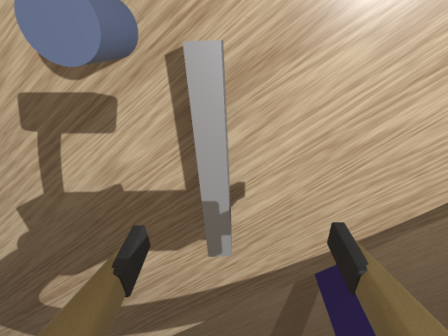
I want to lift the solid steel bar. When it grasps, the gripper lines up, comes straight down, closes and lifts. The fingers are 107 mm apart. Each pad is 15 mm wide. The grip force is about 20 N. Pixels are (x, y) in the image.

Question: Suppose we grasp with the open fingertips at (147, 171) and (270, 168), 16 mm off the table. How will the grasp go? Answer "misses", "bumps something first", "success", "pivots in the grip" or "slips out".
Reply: success
